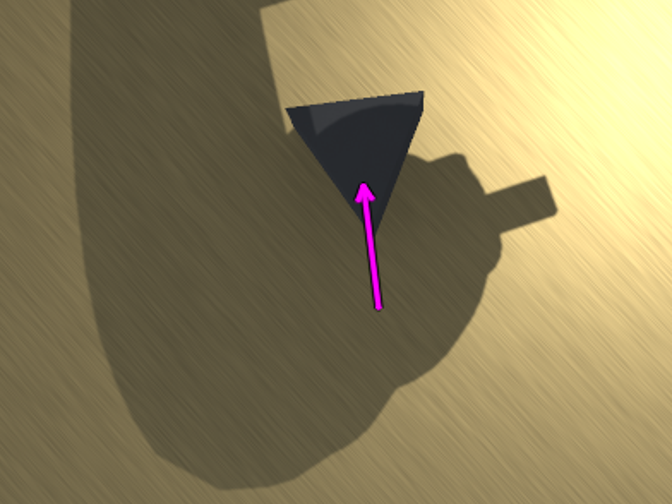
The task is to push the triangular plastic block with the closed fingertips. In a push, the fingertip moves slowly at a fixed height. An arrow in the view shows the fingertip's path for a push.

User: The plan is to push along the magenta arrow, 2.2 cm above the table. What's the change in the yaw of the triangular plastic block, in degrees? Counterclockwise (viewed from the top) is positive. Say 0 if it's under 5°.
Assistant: 0
